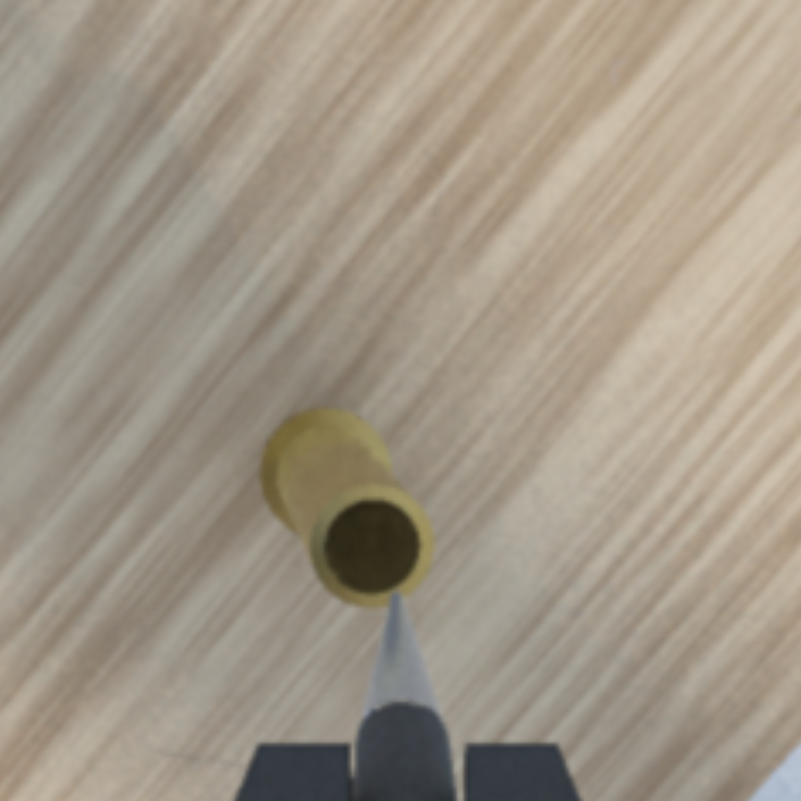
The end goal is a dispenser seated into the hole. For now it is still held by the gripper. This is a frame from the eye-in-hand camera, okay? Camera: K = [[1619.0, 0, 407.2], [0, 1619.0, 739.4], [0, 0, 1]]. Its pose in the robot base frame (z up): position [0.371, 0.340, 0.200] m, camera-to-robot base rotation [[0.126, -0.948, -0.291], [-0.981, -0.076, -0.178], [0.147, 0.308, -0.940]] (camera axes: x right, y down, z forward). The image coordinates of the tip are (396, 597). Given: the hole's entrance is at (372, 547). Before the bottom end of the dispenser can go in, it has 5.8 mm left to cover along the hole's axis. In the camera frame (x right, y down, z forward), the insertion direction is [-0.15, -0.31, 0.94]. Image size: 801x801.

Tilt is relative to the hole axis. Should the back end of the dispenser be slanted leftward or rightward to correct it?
It should be slanted rightward.
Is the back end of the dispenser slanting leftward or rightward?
It slants leftward.
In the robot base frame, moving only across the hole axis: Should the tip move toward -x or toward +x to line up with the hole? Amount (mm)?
3.5 mm +x
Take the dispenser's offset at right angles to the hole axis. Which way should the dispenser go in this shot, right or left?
It should go left.
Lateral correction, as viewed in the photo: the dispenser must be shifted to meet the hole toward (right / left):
Left
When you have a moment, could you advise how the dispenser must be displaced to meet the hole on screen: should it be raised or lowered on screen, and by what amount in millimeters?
Raised, 3.7 mm
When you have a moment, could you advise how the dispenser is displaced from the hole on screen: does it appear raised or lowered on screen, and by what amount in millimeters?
Lowered, 3.7 mm
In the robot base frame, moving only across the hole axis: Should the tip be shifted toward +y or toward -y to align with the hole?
+y
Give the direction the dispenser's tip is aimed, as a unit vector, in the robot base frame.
[0.02, -0.13, -0.99]
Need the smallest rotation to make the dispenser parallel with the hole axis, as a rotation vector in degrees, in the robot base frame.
[7, 1, 0]
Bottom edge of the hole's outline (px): (372, 594)
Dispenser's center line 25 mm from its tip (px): (399, 670)
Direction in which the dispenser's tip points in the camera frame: [-0.02, -0.31, 0.95]
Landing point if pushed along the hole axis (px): (388, 584)
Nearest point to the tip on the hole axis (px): (380, 559)
